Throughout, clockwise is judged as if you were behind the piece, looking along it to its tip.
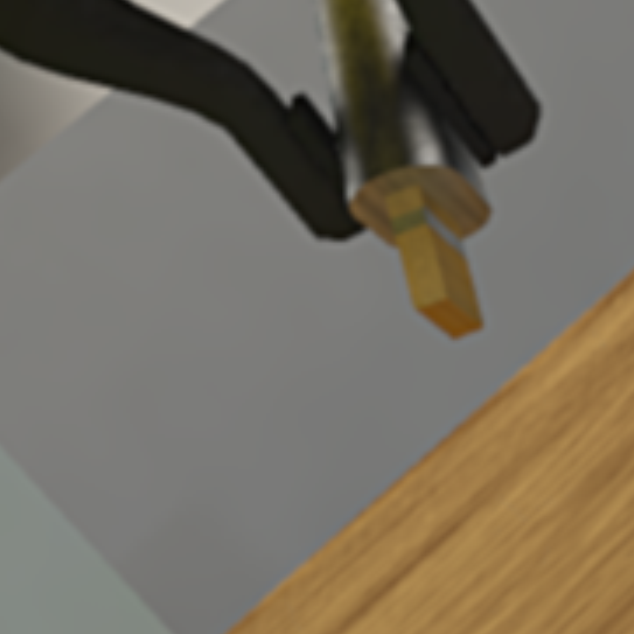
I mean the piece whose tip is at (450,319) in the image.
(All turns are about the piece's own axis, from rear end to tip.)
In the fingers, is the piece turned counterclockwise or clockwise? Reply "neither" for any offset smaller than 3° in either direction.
Counterclockwise
